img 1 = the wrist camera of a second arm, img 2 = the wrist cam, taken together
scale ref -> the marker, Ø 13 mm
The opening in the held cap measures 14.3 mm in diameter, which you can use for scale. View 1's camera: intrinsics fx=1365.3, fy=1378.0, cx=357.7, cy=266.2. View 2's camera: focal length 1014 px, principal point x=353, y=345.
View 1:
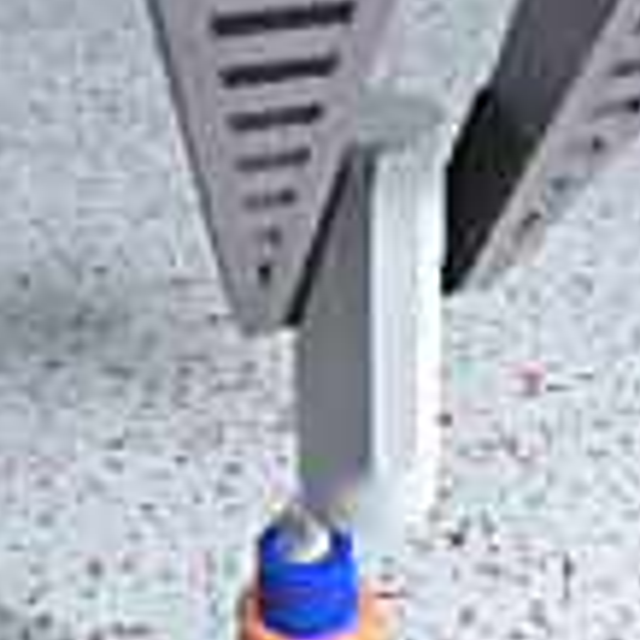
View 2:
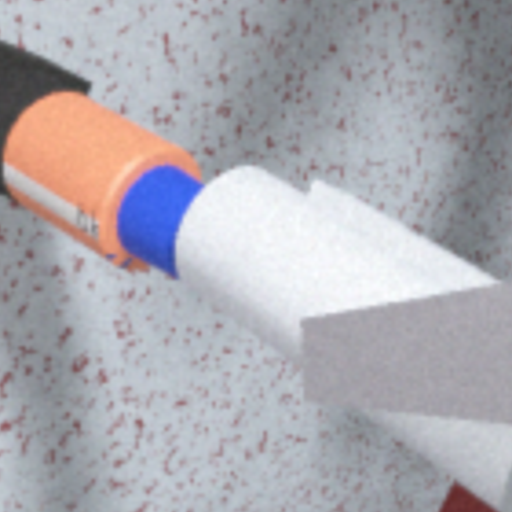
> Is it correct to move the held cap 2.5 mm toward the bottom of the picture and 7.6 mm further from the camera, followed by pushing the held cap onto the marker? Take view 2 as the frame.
No. Swing the held cap's tail end 3° toward the top of the picture and 2° further from the camera, pivoting on its leading end. Then make that move, and slide it straight on.
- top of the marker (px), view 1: x=300, y=504
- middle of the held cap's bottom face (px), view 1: x=365, y=495
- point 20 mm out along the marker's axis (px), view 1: x=291, y=360
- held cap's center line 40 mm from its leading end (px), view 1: x=366, y=175
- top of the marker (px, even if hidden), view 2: x=237, y=260
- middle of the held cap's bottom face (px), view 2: x=228, y=230
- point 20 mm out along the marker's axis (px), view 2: x=359, y=333
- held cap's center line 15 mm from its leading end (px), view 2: x=318, y=289
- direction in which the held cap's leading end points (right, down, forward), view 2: [-0.72, -0.48, 0.50]
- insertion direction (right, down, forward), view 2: [-0.76, -0.45, 0.47]
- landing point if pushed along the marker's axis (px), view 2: x=214, y=222
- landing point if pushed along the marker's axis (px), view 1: x=366, y=511

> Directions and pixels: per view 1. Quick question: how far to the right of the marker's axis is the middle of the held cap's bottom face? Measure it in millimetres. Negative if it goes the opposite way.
+7.7

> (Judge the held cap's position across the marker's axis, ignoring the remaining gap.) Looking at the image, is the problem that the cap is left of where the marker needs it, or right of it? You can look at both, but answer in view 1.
It's right of it.

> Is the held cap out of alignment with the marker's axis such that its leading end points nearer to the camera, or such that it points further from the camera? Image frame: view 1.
nearer

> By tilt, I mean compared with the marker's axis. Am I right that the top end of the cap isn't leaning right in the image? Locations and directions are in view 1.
No

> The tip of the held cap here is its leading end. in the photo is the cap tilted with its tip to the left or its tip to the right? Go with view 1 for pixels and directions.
left
